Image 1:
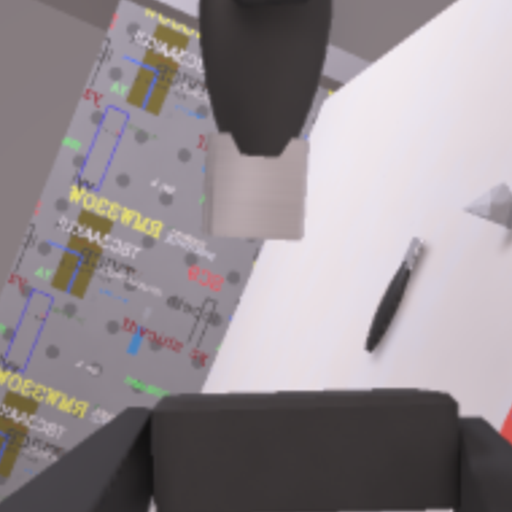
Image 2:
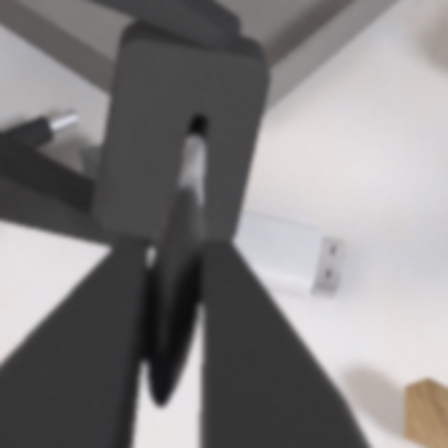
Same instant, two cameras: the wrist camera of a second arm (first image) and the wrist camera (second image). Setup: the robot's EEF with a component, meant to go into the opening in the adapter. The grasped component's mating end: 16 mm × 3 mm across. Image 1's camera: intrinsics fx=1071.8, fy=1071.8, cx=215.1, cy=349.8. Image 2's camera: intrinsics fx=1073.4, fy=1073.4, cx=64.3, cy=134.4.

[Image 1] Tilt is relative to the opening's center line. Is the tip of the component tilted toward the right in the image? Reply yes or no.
no
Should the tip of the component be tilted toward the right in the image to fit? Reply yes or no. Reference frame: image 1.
yes
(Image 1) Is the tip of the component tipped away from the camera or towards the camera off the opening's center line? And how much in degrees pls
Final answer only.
Away, 5°
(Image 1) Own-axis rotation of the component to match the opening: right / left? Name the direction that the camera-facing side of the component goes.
Left
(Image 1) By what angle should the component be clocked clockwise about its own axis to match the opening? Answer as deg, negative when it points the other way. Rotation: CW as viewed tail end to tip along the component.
10
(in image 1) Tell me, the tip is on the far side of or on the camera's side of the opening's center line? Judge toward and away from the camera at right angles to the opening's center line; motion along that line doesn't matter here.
Camera's side
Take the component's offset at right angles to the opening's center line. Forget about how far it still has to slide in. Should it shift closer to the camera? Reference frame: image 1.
No
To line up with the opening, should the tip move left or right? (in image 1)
Right
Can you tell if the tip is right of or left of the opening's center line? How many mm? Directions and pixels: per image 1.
Left, 5.6 mm
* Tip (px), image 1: (252, 238)
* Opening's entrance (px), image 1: (293, 393)
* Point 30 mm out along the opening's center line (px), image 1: (288, 198)
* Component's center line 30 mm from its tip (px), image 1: (264, 37)
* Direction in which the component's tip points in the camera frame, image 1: [-0.06, 1.00, 0.08]
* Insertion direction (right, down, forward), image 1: [0.03, 1.00, -0.01]
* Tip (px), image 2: (195, 173)
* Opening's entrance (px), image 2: (193, 152)
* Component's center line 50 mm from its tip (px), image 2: (167, 339)
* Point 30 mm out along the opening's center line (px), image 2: (197, 218)
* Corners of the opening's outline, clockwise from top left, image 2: (191, 113), (210, 116), (195, 190), (177, 187)
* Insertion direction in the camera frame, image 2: [0.09, -0.37, 0.92]
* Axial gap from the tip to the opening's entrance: 23.8 mm
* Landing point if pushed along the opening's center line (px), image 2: (192, 125)
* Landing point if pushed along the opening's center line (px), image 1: (256, 394)
